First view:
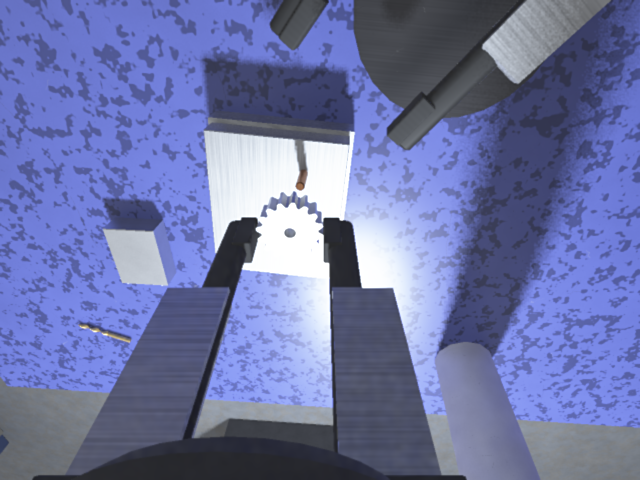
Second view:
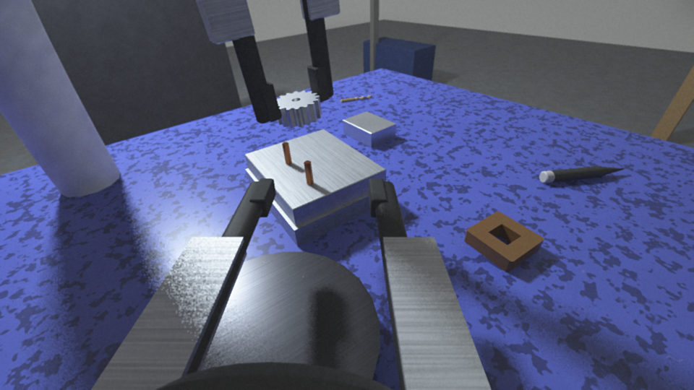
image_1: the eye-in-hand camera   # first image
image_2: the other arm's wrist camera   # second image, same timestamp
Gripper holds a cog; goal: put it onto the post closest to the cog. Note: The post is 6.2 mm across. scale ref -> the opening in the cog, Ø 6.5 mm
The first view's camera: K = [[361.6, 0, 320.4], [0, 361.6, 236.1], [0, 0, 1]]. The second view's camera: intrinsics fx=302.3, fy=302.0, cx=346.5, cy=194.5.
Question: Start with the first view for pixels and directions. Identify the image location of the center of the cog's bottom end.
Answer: x=291, y=219
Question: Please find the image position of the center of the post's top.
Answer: x=299, y=186
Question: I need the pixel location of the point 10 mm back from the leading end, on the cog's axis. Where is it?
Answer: x=290, y=229
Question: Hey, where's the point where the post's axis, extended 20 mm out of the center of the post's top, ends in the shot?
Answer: x=295, y=201
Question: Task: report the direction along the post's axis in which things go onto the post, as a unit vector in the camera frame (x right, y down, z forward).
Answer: [0.07, -0.54, 0.84]
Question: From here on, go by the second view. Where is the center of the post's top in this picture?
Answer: x=307, y=161
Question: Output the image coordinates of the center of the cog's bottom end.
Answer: x=299, y=117
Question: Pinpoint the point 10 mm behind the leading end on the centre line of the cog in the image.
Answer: x=297, y=104
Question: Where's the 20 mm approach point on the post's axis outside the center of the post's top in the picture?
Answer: x=304, y=139
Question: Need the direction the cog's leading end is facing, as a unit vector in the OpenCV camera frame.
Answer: [0.09, 0.77, 0.63]
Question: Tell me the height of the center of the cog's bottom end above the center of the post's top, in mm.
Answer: 38.0 mm
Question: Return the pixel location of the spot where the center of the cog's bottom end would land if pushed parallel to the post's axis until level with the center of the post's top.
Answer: x=306, y=161
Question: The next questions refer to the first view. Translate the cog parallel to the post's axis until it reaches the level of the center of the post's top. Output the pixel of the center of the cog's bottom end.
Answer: x=300, y=189
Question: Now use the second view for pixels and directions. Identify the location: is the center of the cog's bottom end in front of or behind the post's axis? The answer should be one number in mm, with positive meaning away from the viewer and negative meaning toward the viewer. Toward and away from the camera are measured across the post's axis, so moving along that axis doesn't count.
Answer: +1.4
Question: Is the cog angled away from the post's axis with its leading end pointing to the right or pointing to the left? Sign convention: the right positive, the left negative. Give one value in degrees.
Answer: +3
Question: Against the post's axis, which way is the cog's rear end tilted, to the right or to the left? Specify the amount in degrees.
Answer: Left, 3 degrees
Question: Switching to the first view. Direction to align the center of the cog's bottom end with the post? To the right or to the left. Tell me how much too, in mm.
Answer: Left, 0.4 mm
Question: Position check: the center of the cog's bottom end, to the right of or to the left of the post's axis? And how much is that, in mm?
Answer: Right, 0.4 mm
